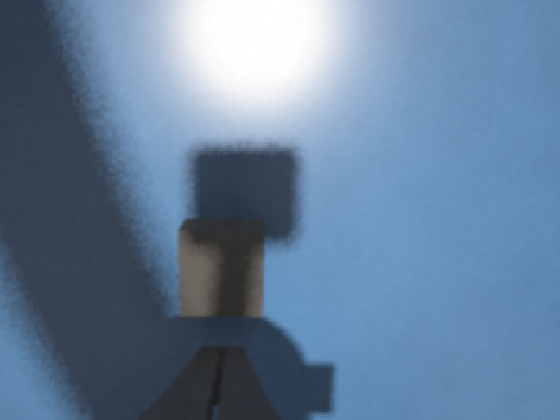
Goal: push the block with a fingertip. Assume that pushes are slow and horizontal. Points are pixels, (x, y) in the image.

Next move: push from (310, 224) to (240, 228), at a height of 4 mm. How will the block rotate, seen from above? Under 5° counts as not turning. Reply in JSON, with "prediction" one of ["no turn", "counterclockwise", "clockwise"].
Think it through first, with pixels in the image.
In the image, it goes mostly left.
The center of mass is at (222, 266). Projected to the push's height, it's at (223, 262).
The push's line passes above the center of mass.
Pushing left, above the center of mass, turns it counterclockwise.
Answer: {"prediction": "counterclockwise"}
